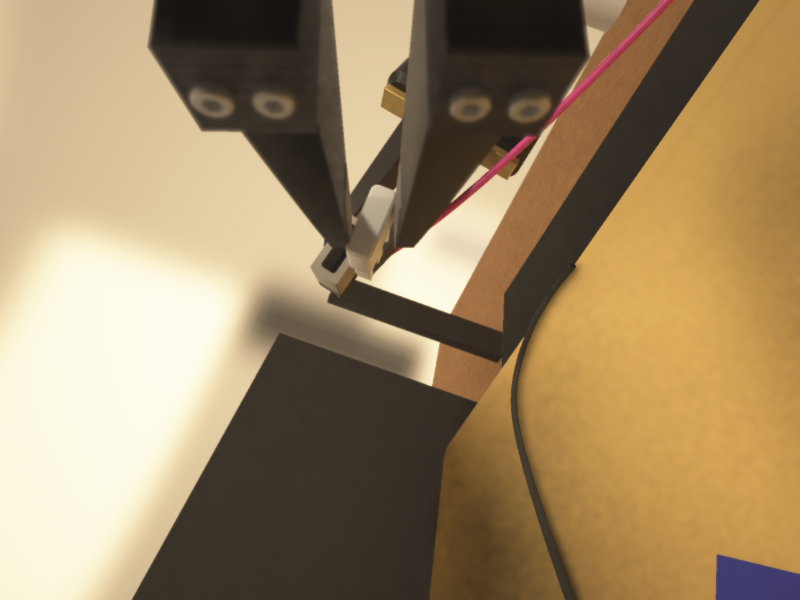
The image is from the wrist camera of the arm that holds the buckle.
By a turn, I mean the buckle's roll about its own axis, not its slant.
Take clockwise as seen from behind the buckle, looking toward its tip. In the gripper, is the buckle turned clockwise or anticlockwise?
clockwise
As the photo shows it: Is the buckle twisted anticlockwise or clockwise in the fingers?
clockwise
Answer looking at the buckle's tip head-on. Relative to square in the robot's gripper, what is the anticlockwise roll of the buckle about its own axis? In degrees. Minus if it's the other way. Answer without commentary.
22.1
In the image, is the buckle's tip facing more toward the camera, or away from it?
away
